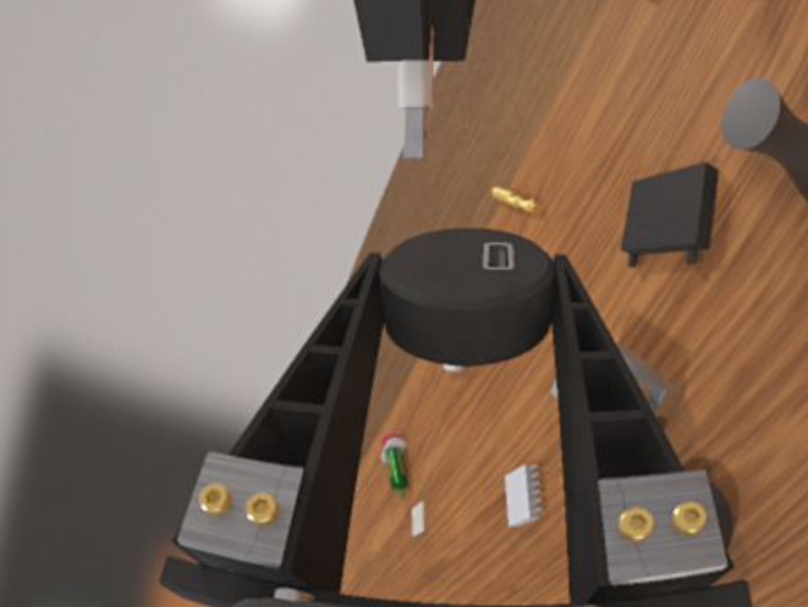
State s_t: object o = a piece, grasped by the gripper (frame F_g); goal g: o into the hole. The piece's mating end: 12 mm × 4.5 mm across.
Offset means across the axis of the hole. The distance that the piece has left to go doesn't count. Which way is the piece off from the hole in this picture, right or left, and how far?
Left, 19.5 mm
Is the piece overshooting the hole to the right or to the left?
left
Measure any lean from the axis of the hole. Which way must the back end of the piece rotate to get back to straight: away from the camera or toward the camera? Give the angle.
Toward the camera, 13°
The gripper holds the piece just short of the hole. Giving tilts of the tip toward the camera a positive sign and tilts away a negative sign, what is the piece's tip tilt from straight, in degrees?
+13°
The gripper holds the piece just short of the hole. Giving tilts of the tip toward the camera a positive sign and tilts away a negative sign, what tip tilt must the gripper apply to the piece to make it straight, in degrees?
-13°
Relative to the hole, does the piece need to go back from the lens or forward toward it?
Forward toward the lens, 11.8 mm.
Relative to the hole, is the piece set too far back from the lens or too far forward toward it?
Too far back from the lens, 11.8 mm.
